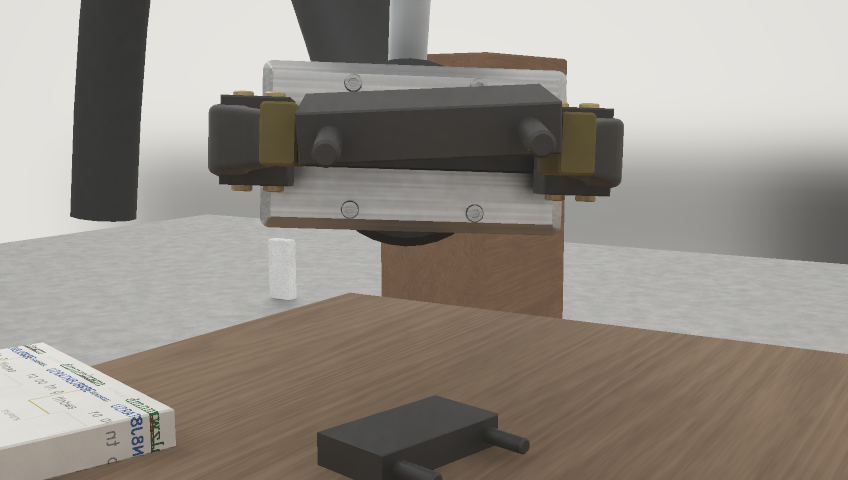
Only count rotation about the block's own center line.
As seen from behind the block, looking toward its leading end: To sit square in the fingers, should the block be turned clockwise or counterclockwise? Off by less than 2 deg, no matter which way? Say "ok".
Counterclockwise
